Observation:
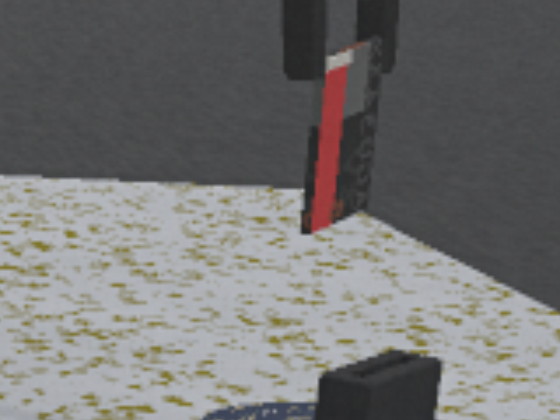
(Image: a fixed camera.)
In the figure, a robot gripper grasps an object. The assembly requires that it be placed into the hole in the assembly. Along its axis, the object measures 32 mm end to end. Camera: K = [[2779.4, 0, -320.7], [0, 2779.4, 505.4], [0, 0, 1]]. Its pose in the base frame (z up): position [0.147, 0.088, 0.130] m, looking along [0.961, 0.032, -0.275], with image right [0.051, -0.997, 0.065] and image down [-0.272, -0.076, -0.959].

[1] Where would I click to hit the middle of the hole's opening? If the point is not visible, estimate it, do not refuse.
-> (382, 366)

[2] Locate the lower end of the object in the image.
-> (334, 221)

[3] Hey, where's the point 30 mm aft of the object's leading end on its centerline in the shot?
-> (350, 58)

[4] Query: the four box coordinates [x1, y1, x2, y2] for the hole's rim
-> [348, 355, 416, 377]

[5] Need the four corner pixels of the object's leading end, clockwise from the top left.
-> (299, 233), (357, 207), (367, 209), (310, 235)

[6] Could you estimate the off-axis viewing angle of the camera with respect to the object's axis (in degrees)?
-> 75.6°

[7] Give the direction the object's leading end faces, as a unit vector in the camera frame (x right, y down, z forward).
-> [-0.01, 0.93, 0.36]

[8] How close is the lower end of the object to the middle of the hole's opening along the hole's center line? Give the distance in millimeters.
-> 24.4 mm

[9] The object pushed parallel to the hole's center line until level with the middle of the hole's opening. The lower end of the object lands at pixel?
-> (317, 351)

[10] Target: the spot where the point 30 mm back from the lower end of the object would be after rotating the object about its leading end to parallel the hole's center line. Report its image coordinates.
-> (355, 56)

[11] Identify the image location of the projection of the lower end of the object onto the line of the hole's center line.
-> (401, 233)

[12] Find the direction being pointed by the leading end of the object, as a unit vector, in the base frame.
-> [0.09, -0.05, -1.00]

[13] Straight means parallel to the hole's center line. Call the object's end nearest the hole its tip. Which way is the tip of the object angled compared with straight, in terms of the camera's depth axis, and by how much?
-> Away from the camera, 5.4°

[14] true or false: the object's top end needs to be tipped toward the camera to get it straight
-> false

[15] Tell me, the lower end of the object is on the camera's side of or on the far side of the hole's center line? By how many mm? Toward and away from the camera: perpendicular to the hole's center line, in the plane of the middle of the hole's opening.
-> Can't tell exactly from this view: somewhere between 1.0 mm to the far side and 14.0 mm to the far side. I'd look again from closer, or from another side.

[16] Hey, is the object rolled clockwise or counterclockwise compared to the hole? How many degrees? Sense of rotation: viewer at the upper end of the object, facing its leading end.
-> clockwise, 0.1°

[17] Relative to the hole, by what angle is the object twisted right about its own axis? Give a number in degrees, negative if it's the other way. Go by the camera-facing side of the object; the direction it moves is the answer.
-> -0.1

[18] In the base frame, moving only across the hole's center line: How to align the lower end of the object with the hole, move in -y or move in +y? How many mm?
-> -y, 10.6 mm

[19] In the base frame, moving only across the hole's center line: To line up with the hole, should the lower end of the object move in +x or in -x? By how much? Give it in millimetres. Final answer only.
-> -x, 8.3 mm

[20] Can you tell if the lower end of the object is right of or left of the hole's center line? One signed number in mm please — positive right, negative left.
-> -12.0

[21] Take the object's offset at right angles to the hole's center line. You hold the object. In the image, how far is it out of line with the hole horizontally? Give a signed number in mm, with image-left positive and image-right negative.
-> +12.0 mm
